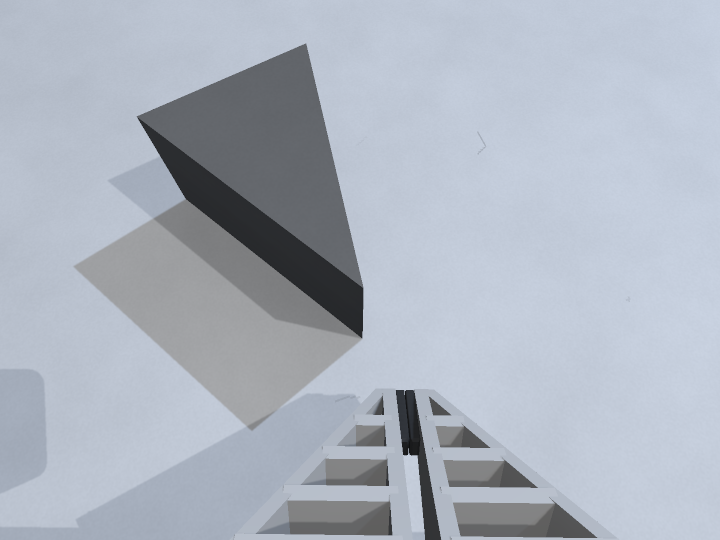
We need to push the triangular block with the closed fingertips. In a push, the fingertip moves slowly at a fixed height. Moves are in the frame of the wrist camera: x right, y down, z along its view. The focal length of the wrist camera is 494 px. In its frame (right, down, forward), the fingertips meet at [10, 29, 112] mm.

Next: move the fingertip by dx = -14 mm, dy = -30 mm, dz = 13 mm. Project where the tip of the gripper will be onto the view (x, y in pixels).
[344, 266]

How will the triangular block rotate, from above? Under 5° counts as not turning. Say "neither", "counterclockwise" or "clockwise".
neither
